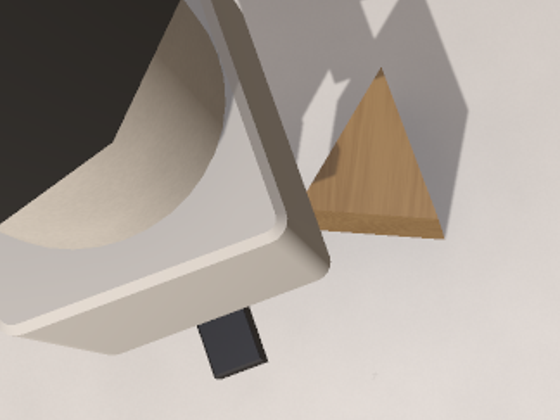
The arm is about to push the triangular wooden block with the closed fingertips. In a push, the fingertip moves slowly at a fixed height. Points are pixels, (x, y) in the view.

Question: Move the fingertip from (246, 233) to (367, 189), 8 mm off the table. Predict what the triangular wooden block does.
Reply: It slides, and turns counterclockwise by about 15° (seen from above).
